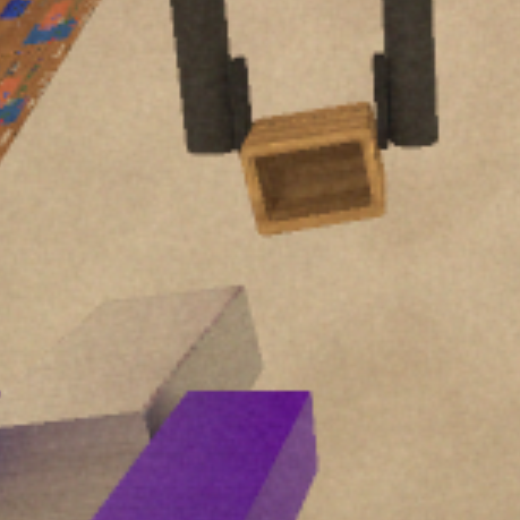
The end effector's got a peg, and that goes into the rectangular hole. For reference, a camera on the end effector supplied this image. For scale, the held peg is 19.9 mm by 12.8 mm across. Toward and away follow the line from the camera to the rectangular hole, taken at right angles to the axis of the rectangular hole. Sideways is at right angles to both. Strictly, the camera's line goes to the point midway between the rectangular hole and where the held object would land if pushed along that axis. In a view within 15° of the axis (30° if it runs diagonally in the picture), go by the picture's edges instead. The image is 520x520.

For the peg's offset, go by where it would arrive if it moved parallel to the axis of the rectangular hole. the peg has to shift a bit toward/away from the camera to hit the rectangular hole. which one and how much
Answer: toward, 8 mm
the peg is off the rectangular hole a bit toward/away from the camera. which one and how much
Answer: away, 8 mm
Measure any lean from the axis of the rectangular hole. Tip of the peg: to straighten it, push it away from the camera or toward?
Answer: Away
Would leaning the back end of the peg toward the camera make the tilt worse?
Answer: No
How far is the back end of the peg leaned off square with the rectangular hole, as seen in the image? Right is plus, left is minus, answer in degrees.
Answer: -9°
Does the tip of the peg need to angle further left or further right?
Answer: Further left
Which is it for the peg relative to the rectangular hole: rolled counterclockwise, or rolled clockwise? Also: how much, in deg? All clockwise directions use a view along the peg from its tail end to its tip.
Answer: 0 deg
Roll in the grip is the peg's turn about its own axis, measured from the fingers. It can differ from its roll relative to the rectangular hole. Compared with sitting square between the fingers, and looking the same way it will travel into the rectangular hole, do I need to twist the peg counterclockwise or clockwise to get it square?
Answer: clockwise
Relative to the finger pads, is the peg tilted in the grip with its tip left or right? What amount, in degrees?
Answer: 0 deg
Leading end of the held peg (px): [183, 336]
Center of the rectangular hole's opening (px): [314, 183]
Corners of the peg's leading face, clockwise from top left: [100, 301], [244, 284], [265, 370], [124, 386]
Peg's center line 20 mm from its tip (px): [126, 403]
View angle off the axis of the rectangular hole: 16 deg
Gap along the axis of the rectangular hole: 64 mm
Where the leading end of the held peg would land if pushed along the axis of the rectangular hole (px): [238, 204]
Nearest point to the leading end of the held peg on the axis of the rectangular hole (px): [288, 306]
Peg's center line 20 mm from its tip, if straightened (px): [156, 401]
